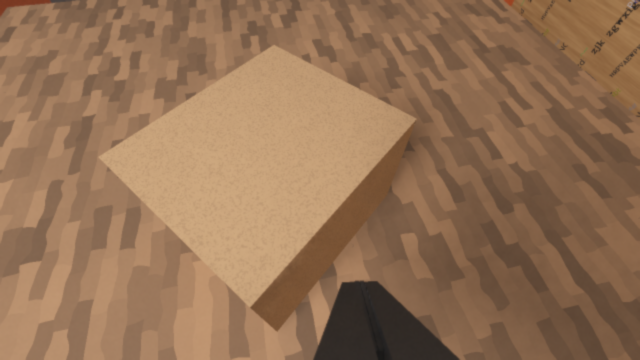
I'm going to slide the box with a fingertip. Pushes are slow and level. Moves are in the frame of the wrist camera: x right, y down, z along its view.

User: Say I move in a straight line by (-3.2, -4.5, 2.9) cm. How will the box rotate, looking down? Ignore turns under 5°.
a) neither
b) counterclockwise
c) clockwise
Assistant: a

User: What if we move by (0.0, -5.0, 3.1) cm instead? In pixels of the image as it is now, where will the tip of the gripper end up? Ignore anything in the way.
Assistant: (350, 168)
